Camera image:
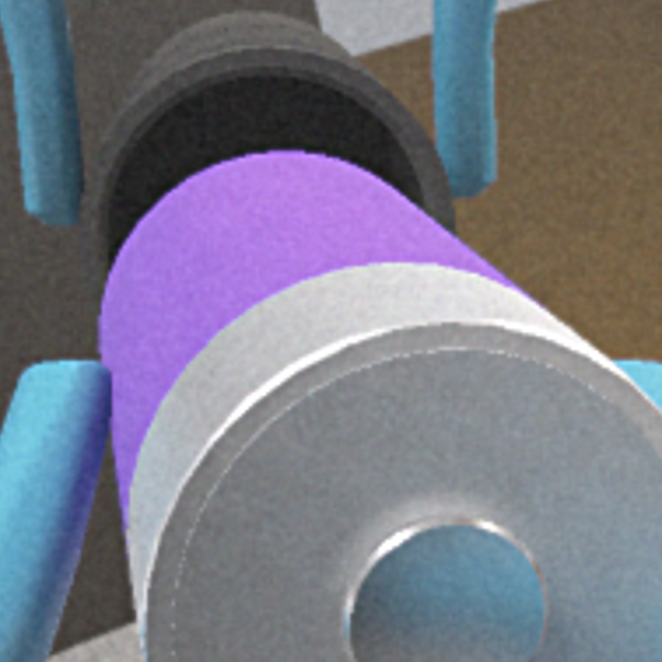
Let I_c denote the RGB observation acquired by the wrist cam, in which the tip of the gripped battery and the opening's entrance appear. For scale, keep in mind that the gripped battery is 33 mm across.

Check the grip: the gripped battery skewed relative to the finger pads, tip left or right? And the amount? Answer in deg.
11 degrees left
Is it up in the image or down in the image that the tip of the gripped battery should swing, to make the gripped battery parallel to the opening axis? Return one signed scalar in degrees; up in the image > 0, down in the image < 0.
-1
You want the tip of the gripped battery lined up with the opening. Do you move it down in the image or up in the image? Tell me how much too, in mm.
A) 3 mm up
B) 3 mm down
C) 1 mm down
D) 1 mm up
A
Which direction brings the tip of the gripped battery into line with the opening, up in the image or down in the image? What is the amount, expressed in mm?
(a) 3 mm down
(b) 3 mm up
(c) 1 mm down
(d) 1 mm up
b
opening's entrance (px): [269, 236]
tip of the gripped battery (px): [281, 328]
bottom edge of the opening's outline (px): [271, 392]
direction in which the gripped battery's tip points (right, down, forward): [-0.21, -0.15, 0.97]
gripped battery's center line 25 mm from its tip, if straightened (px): [295, 410]
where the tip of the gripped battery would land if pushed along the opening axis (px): [269, 259]
